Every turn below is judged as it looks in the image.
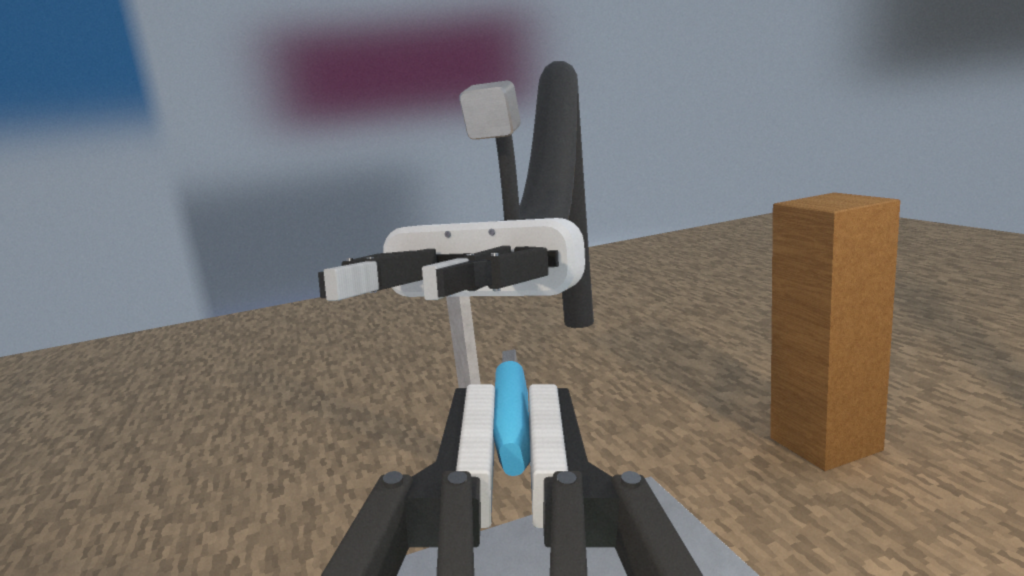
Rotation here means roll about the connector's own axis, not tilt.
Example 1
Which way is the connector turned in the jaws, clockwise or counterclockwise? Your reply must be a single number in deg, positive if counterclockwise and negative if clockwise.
11

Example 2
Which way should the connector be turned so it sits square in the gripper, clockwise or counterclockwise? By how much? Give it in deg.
clockwise, 11°
